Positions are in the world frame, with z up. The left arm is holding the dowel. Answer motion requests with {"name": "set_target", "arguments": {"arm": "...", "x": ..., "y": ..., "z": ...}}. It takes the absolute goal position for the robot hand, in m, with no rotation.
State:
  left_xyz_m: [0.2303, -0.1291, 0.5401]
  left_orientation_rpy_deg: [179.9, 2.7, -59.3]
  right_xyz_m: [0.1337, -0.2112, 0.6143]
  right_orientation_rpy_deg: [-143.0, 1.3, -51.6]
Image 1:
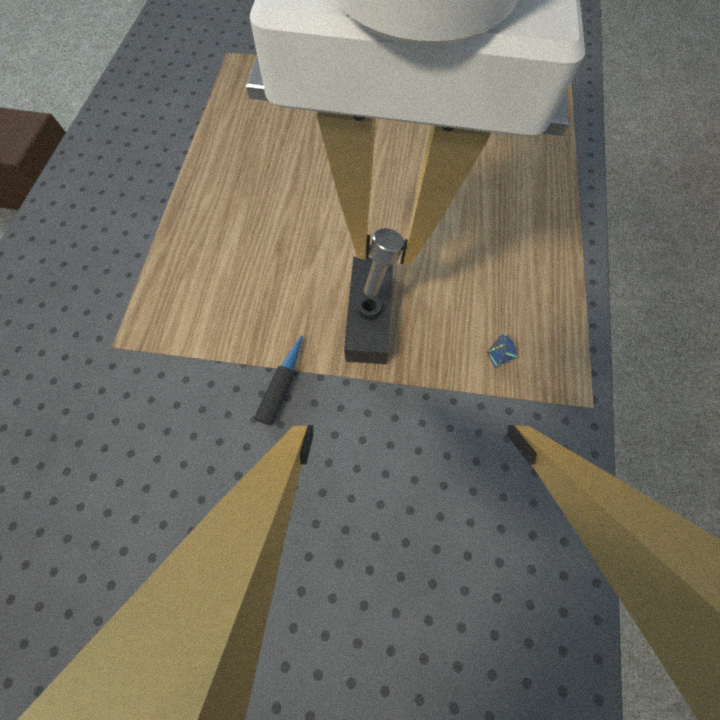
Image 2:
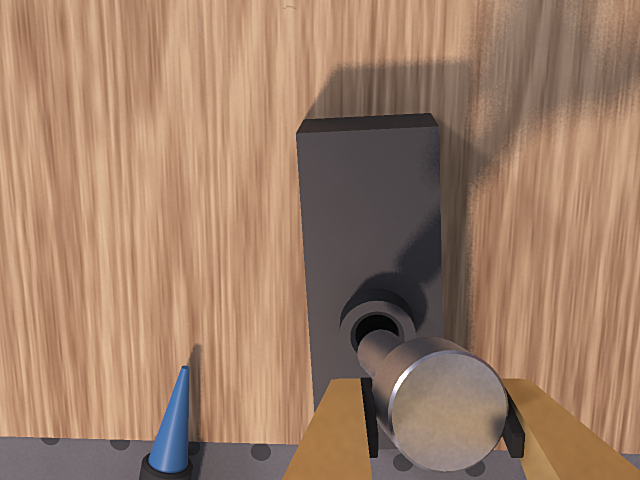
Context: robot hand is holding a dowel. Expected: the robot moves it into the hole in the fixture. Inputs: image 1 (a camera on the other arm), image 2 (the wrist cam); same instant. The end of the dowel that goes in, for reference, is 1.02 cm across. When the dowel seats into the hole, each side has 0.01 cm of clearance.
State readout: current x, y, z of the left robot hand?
[0.2303, -0.1291, 0.5401]
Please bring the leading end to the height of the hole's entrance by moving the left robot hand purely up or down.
{"name": "set_target", "arguments": {"arm": "left", "x": 0.2303, "y": -0.1291, "z": 0.5264}}
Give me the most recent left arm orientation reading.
[179.9, 2.7, -59.3]
